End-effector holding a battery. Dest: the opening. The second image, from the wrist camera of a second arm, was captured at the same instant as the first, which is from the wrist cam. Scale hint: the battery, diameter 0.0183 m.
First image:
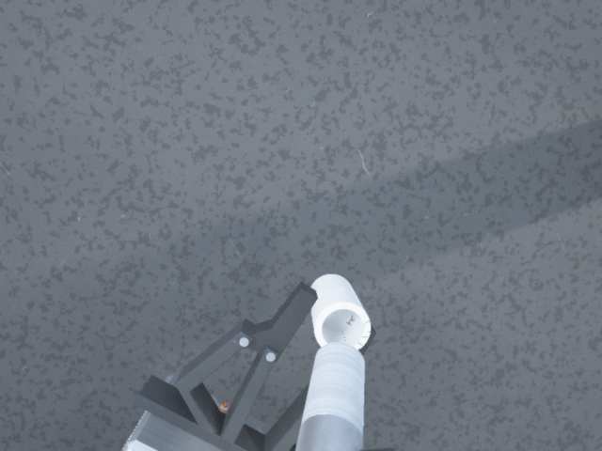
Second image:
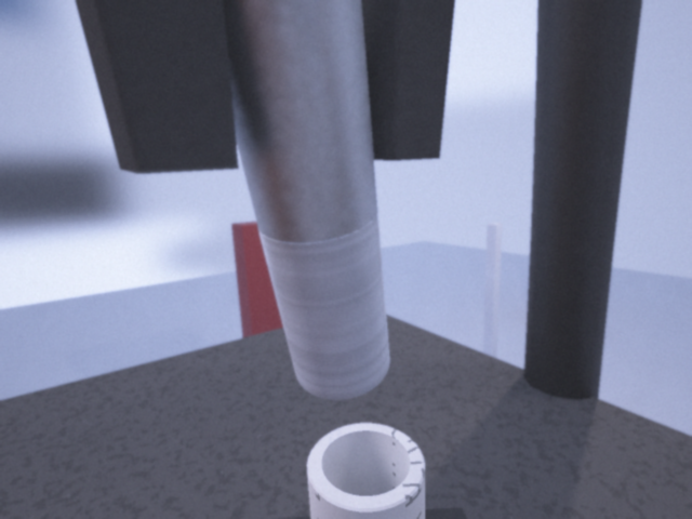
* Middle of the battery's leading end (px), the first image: (339, 361)
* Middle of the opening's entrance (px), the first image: (342, 329)
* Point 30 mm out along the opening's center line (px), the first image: (355, 366)
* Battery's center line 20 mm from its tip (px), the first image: (334, 405)
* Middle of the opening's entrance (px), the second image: (365, 459)
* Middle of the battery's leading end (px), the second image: (342, 362)
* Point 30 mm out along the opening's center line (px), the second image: (361, 331)
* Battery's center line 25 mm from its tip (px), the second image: (323, 249)
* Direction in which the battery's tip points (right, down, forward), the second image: [0.12, 0.85, 0.51]
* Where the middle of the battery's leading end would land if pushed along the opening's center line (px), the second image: (347, 472)
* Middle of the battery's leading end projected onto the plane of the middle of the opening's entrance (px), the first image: (331, 330)
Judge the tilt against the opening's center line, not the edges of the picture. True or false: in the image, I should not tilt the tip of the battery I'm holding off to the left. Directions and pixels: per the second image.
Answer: False
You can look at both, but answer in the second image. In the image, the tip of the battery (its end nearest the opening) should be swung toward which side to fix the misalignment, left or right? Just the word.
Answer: left
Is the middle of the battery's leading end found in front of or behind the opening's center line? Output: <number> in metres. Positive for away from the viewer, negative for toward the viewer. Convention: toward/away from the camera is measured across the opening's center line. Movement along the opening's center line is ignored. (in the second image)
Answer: -0.0033
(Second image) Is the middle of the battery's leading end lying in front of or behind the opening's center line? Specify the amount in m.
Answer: In front, 0.0033 m
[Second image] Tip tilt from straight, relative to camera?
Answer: 17° away from the camera.
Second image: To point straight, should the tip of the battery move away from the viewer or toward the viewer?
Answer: toward
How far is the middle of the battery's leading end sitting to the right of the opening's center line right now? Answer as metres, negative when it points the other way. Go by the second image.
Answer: -0.0039
